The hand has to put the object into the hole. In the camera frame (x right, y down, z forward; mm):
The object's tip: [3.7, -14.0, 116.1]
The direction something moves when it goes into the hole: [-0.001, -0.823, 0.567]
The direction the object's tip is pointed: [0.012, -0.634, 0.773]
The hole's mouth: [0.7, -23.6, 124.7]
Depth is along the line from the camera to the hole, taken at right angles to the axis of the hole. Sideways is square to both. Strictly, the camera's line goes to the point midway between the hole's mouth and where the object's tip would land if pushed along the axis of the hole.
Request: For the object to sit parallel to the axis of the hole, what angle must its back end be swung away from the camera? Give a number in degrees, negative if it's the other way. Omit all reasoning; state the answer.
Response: 16.1
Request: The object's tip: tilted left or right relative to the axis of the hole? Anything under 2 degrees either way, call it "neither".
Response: neither
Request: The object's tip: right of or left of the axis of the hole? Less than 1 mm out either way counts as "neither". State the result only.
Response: Right
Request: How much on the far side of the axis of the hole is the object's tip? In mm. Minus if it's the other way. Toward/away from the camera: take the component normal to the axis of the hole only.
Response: -1.6
